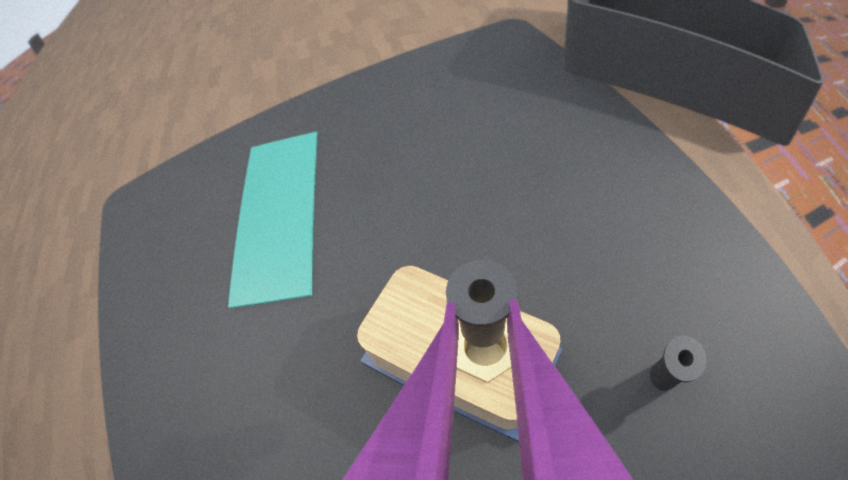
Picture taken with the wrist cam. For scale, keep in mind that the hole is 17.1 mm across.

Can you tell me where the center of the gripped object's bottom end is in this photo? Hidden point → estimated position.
[482, 326]
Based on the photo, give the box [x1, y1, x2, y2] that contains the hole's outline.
[463, 323, 506, 364]
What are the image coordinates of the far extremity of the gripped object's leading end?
[482, 306]
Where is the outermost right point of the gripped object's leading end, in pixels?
[505, 325]
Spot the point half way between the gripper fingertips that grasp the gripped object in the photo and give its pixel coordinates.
[482, 307]
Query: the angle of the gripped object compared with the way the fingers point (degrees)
51 deg
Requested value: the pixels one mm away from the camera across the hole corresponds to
2.4
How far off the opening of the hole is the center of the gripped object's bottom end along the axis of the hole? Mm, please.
28.6 mm
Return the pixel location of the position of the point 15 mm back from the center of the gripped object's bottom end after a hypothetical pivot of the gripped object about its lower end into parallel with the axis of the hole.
[482, 307]
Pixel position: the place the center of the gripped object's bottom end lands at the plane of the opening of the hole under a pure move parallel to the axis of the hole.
[483, 353]
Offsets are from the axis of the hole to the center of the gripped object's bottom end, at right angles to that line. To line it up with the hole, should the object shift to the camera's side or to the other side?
the other side
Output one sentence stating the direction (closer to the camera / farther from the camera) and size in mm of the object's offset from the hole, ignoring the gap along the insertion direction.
The object is 3.9 mm closer to the camera.
